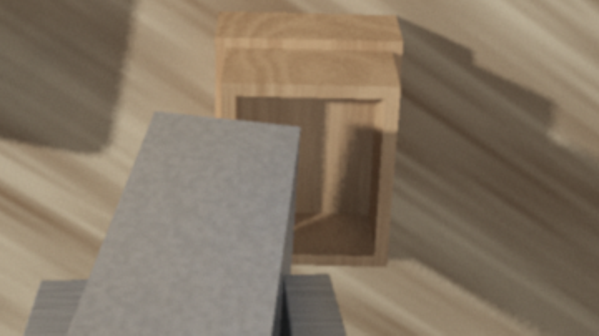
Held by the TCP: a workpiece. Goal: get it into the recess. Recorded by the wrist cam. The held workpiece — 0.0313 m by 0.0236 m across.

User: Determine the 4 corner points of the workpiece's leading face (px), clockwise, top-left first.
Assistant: (159, 112), (296, 127), (287, 267), (161, 251)
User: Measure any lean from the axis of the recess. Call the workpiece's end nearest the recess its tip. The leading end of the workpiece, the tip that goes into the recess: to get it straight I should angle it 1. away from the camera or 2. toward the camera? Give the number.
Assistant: 1
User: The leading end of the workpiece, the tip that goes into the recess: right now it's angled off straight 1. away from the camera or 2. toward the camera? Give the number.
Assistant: 2
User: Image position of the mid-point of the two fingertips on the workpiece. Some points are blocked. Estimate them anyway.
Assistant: (186, 316)
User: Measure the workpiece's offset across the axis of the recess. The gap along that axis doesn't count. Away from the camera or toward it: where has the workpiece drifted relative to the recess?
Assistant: Toward it
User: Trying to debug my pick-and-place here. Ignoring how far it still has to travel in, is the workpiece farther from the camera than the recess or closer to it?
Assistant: Closer
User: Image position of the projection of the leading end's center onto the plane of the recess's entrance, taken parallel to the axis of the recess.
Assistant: (229, 152)
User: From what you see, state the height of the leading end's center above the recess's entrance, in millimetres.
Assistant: 11 mm
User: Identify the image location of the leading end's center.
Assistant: (225, 192)
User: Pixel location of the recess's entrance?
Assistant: (307, 178)
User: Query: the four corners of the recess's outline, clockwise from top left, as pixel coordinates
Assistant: (235, 95), (385, 99), (374, 256), (234, 253)
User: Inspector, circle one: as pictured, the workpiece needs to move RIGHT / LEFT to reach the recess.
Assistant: Right
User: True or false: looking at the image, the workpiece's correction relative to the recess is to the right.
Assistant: True
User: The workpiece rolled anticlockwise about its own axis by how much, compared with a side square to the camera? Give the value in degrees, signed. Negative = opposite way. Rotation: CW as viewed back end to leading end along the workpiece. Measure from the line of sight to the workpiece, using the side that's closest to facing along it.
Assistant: 9
